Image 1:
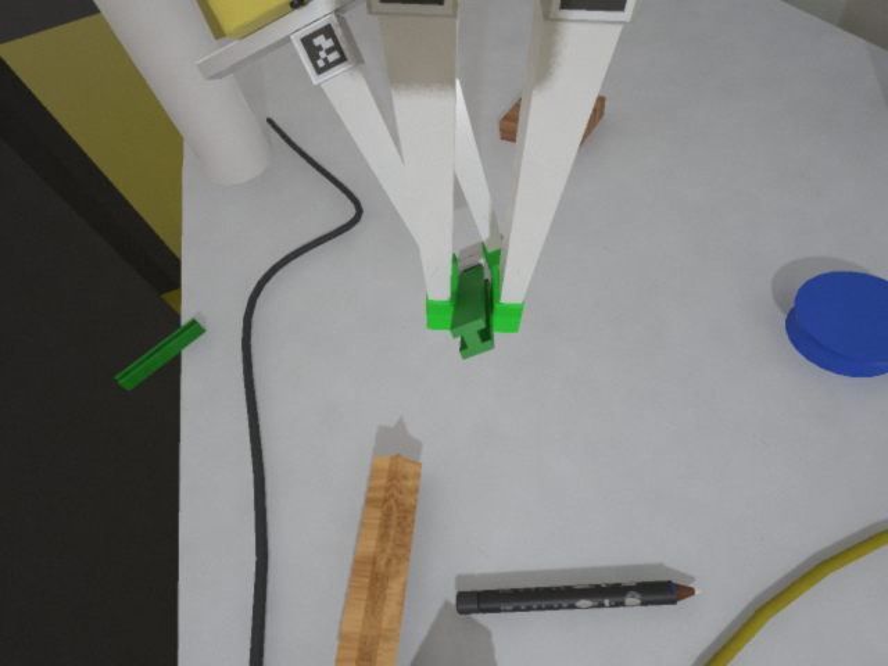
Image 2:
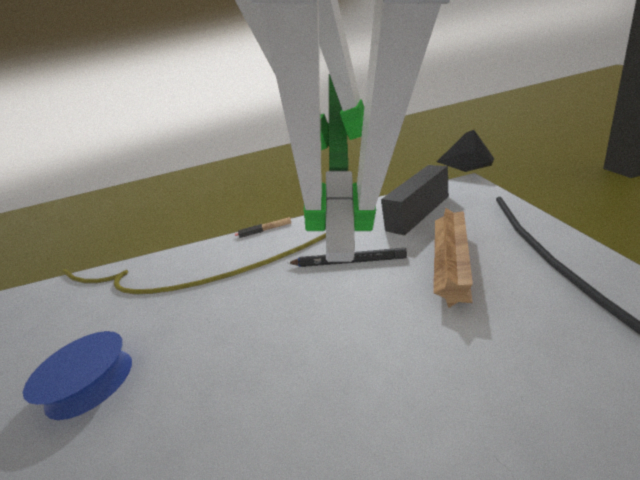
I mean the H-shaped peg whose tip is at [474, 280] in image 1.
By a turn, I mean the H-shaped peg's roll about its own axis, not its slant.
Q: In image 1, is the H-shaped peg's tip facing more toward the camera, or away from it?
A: away
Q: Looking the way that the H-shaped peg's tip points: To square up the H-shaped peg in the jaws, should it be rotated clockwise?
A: yes
